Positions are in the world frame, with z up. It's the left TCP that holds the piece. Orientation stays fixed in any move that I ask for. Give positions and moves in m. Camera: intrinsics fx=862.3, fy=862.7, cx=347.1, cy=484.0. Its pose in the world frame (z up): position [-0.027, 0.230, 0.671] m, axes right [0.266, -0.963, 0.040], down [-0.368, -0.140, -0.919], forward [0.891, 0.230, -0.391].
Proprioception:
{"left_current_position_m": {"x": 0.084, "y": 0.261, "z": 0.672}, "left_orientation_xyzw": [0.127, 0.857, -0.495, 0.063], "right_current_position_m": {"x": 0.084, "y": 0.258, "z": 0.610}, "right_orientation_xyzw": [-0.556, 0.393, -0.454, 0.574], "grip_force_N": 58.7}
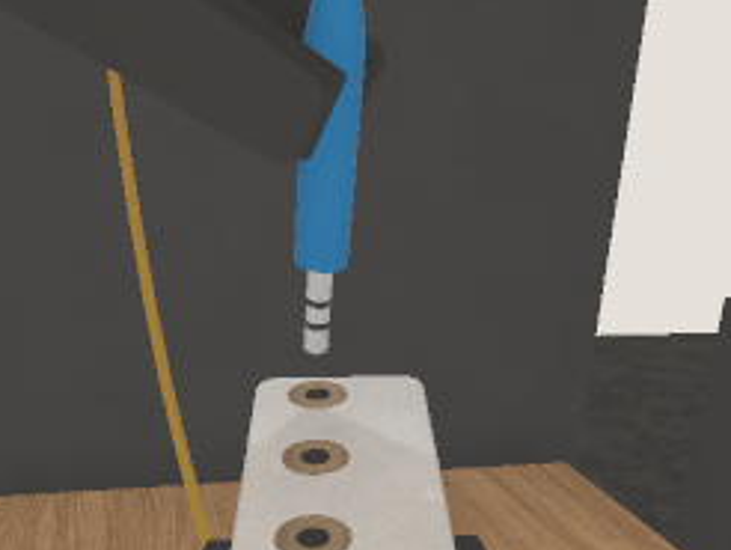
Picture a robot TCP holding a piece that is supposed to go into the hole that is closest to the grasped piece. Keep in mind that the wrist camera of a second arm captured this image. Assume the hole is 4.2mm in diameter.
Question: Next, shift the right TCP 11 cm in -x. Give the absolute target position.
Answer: {"x": -0.026, "y": 0.258, "z": 0.610}
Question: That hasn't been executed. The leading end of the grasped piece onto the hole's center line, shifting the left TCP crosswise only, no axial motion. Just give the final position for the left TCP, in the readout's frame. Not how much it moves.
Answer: {"x": 0.088, "y": 0.262, "z": 0.673}
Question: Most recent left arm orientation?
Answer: [0.127, 0.857, -0.495, 0.063]
